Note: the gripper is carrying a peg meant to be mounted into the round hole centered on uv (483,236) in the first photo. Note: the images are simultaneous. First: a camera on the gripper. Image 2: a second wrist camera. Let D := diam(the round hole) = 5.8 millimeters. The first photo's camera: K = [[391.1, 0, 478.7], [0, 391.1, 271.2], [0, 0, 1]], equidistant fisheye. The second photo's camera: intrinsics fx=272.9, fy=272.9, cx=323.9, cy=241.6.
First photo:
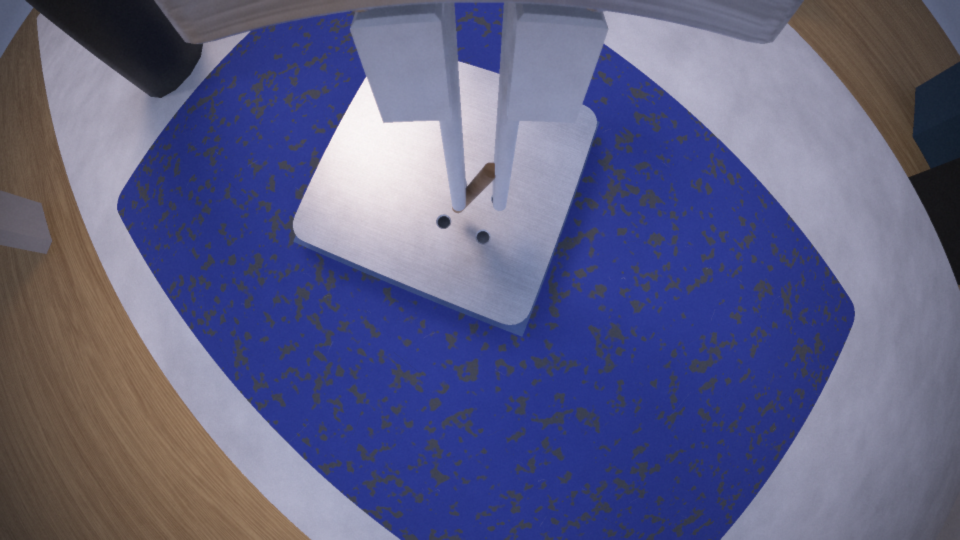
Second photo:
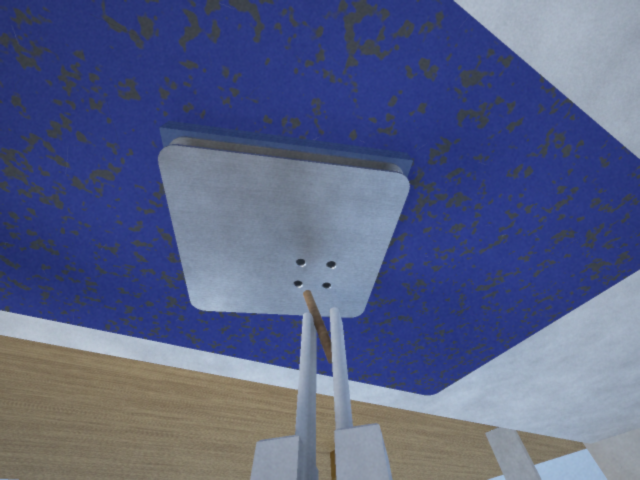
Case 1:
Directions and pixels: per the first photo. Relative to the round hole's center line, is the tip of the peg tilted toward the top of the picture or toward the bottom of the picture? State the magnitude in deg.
0°

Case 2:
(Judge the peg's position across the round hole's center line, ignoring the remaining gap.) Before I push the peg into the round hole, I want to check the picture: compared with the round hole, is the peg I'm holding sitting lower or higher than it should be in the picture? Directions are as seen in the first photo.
higher

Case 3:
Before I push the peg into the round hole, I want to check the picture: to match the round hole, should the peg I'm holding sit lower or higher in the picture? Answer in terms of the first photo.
lower

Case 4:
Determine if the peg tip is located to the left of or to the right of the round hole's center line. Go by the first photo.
Left

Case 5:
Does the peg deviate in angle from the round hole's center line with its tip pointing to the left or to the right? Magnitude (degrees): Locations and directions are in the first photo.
Left, 16°

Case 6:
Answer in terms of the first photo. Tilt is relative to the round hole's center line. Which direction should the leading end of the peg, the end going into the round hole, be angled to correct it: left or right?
right

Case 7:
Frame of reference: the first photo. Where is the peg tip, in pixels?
[457, 207]

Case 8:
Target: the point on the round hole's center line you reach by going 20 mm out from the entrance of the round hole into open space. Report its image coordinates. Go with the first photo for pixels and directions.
[483, 227]

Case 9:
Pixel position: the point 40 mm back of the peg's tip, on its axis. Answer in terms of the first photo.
[485, 177]

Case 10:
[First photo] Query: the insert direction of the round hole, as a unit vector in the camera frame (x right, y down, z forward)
[0.00, 0.11, 0.99]

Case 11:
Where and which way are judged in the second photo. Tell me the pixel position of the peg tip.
[306, 293]

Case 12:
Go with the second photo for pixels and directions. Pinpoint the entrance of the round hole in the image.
[326, 286]

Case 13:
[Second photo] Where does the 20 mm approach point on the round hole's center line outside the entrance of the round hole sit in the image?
[328, 310]

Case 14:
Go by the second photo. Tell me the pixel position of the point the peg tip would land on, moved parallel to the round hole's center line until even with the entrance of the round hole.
[306, 278]

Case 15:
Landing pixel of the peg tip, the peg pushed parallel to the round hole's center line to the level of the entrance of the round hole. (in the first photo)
[459, 214]
